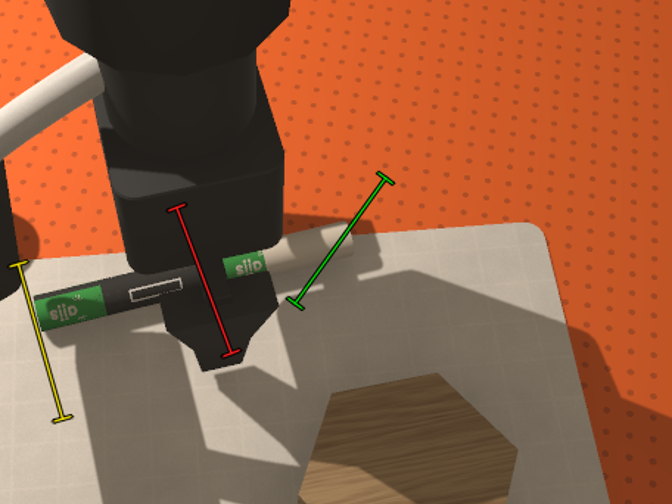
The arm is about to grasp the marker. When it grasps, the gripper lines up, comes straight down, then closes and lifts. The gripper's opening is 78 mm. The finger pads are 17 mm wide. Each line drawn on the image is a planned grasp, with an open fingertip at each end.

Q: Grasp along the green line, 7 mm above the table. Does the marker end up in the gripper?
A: No
